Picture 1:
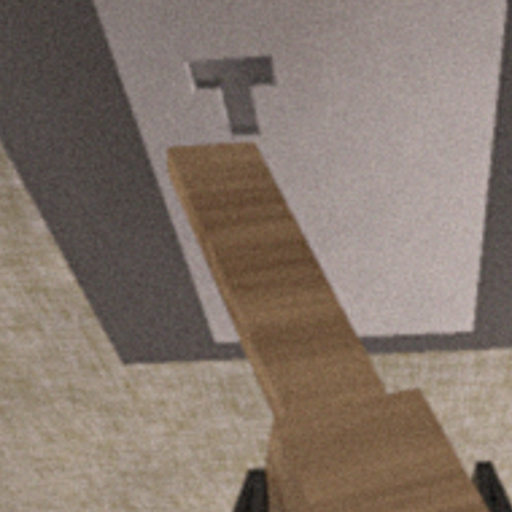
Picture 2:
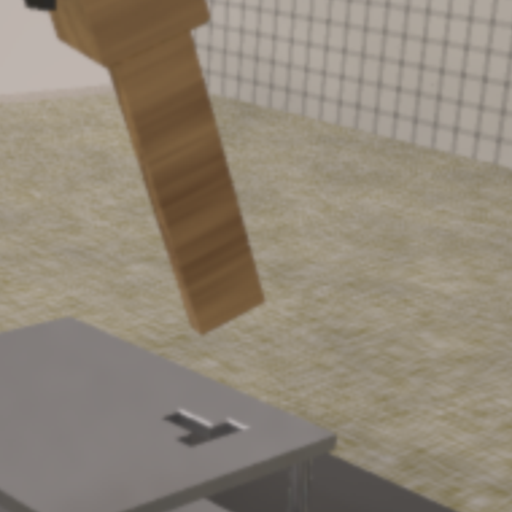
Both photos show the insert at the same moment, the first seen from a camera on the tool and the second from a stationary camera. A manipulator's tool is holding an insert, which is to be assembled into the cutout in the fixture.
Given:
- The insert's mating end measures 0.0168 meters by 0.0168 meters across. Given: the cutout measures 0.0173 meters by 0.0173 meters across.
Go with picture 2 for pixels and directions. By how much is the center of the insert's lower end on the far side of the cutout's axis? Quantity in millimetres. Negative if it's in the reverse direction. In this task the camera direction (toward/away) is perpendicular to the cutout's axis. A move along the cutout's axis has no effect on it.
-1
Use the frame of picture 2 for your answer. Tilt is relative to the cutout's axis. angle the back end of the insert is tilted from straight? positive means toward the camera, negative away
+15°
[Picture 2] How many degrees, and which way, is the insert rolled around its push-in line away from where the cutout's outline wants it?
16° clockwise.
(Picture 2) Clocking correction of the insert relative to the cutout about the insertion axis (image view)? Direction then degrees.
CCW 16 deg
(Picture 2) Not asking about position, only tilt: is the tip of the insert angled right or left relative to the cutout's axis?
right
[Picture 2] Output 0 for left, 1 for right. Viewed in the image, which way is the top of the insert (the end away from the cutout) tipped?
0
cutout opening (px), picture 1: [237, 100]
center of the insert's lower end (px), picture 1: [210, 183]
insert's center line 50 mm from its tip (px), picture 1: [298, 372]
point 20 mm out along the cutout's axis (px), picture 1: [229, 161]
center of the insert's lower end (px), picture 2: [216, 304]
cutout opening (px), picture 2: [193, 424]
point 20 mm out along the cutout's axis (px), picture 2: [197, 345]
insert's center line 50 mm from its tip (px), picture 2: [155, 105]
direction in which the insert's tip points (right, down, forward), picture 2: [0.25, 0.74, 0.62]
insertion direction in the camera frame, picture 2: [-0.05, 0.90, 0.43]
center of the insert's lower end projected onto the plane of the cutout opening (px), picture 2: [209, 426]
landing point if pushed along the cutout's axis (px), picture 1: [224, 87]
